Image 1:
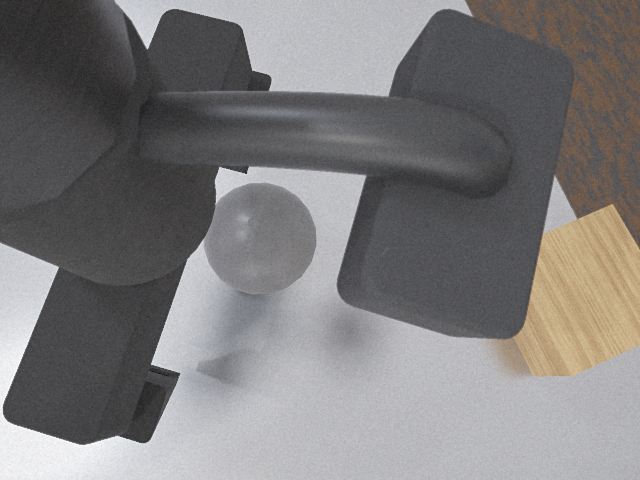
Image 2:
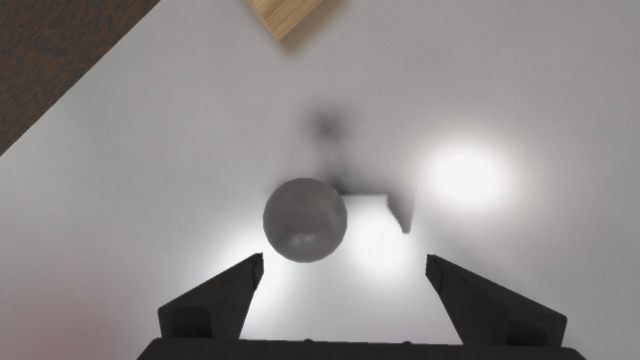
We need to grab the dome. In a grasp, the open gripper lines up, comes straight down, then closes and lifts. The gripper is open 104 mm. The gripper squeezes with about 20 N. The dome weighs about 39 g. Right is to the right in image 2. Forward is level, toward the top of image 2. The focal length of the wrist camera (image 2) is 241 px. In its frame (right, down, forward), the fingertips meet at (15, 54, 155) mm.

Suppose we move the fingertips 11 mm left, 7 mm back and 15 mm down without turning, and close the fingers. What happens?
A finger catches its edge, and pushes it aside.

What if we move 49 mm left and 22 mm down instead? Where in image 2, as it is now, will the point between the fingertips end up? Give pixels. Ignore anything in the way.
(276, 245)
